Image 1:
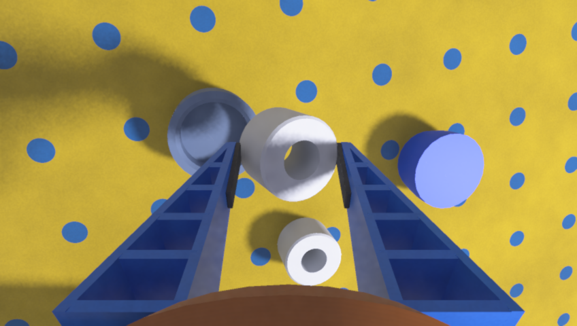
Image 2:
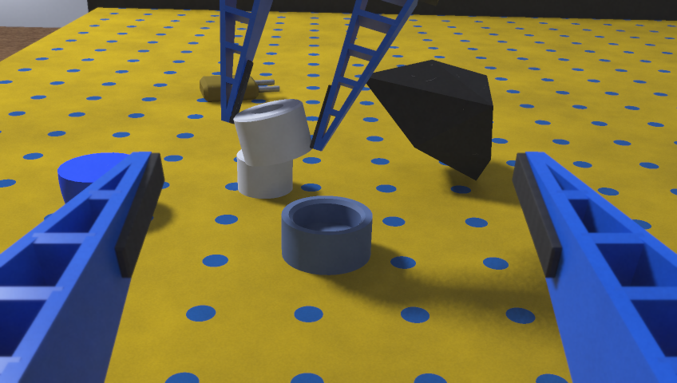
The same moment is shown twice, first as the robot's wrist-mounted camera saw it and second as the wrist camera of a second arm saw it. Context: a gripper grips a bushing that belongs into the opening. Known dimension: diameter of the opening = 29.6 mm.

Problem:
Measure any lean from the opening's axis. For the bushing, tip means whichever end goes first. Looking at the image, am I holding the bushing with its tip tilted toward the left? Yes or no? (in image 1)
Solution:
Yes
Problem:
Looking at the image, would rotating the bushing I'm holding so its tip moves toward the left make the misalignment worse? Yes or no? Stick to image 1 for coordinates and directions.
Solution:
Yes
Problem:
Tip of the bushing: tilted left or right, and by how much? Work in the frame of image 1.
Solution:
Left by 14°
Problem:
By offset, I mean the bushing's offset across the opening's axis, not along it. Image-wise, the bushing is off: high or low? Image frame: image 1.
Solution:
High
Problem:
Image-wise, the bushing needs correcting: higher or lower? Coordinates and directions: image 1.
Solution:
Lower
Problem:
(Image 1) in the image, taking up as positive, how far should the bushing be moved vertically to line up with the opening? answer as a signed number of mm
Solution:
-1 mm
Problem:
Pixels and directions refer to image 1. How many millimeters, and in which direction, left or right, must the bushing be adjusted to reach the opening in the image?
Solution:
21 mm, left
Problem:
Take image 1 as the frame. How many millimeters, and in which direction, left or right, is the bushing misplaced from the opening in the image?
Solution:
21 mm, right
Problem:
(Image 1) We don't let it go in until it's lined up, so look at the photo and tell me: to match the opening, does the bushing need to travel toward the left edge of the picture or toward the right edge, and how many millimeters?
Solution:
Toward the left edge, 21 mm
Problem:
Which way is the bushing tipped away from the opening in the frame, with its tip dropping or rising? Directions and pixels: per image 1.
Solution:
rising
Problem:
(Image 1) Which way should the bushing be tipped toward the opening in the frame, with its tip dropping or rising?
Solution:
dropping
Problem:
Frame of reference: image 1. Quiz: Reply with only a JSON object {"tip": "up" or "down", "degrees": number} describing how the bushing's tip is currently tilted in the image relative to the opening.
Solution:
{"tip": "up", "degrees": 2}
